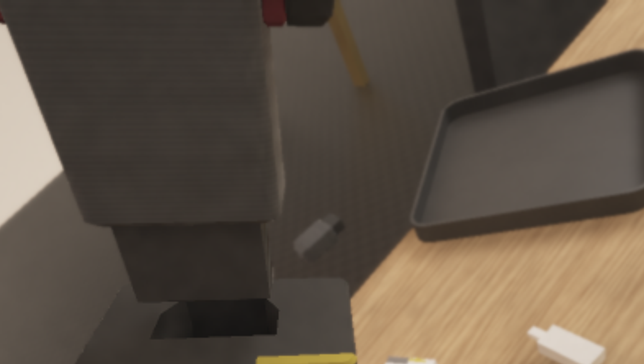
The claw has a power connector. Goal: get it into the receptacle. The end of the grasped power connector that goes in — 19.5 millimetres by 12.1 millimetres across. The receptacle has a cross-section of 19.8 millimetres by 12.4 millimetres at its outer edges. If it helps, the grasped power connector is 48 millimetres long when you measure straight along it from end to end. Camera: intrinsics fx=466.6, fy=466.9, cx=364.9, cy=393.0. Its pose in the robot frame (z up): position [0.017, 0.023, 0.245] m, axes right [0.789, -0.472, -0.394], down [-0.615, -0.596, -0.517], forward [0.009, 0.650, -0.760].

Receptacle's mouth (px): [219, 315]
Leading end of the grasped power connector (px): [211, 281]
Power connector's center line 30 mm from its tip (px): [158, 49]
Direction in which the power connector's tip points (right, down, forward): [-0.01, 0.74, 0.67]
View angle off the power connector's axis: 63°
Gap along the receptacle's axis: 6.3 mm
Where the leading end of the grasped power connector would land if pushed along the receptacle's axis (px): [219, 315]
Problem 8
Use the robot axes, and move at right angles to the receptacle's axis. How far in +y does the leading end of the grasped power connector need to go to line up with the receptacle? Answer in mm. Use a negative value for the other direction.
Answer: 0.0
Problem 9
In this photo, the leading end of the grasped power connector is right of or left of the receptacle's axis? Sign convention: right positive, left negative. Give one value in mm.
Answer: 0.0
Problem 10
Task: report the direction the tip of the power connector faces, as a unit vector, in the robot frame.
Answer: [-0.46, 0.00, -0.89]
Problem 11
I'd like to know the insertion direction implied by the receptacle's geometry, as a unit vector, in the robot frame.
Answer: [-0.46, 0.00, -0.89]
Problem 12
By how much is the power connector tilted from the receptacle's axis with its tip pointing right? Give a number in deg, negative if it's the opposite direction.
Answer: 0
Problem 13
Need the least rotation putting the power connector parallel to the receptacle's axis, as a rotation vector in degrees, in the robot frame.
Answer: [0, 0, 0]
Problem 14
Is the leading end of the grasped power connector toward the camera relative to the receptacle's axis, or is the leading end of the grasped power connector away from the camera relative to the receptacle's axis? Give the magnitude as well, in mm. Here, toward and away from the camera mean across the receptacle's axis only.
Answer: 0.0 mm
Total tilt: 0°
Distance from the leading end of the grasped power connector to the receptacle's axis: 0.0 mm
